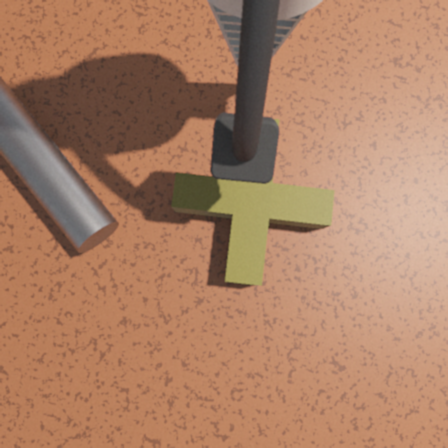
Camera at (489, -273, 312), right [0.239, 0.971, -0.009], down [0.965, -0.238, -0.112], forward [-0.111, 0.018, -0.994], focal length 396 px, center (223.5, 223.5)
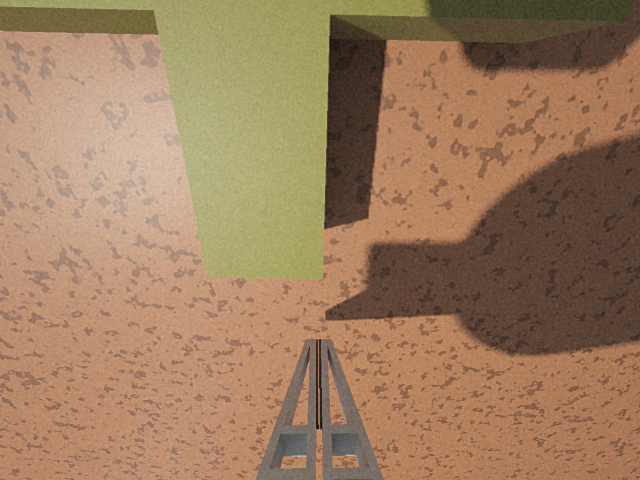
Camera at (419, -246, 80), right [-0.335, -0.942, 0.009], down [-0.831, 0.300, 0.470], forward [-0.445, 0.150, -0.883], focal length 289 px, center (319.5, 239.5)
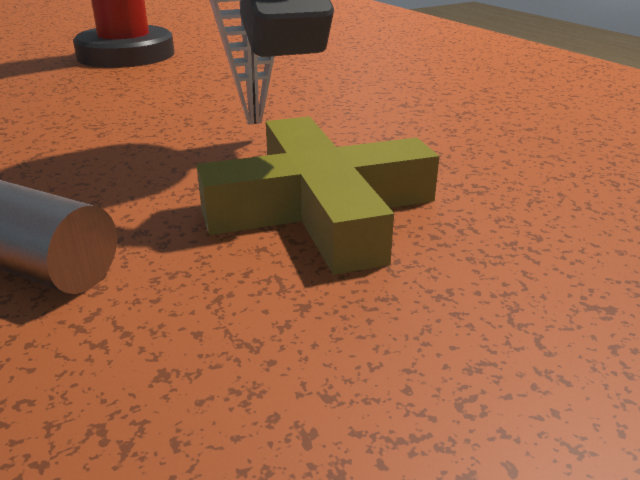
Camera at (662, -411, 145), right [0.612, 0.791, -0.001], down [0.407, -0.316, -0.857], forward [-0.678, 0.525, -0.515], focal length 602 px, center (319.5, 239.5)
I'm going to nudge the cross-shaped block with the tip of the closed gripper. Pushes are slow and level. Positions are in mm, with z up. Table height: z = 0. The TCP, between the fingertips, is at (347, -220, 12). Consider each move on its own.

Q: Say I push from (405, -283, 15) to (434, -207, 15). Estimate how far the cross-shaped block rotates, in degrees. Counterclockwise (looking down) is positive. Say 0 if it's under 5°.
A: -39

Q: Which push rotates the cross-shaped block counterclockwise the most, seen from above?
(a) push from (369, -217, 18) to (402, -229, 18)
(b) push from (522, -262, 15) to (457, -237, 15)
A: (b)

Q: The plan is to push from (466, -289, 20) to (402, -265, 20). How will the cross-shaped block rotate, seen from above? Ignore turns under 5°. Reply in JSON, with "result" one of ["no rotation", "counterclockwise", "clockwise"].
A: {"result": "clockwise"}

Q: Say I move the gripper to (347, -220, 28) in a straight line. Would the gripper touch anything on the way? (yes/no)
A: no

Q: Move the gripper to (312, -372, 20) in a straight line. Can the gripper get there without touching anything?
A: Yes

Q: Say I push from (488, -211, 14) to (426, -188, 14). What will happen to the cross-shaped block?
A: It slides, and turns counterclockwise by about 40° (seen from above).

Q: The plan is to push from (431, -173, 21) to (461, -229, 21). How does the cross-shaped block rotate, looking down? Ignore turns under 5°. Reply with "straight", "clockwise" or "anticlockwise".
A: clockwise

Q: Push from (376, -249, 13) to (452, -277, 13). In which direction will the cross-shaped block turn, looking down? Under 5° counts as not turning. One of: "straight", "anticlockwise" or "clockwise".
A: anticlockwise

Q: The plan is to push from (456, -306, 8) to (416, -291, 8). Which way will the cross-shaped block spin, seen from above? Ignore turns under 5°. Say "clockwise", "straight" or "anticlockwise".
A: clockwise

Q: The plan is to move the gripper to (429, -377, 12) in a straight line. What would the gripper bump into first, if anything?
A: The solid steel rod

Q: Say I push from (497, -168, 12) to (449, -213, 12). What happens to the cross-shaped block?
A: It slides, and turns counterclockwise by about 10° (seen from above).

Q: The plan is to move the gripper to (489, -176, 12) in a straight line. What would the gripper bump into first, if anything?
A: The cross-shaped block

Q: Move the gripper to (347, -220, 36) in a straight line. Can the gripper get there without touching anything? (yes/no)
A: yes
